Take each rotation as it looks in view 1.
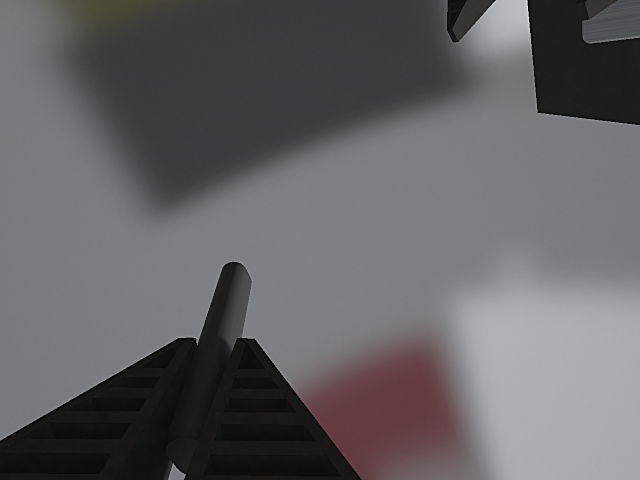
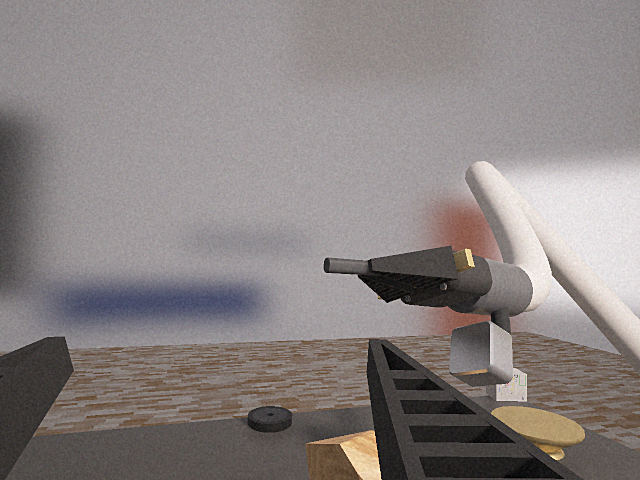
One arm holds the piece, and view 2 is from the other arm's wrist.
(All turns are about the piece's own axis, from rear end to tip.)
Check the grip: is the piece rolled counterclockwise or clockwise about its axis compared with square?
counterclockwise

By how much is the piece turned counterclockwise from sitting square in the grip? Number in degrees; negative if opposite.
21
